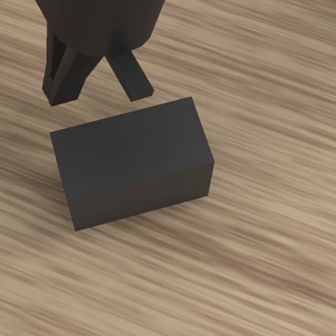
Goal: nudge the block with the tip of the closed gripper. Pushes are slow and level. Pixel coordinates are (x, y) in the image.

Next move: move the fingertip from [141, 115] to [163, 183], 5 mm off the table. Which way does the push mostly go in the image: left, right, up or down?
down

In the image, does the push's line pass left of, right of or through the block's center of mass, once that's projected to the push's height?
Right of it

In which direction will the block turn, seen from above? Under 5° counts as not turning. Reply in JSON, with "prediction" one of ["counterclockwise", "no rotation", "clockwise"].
{"prediction": "clockwise"}
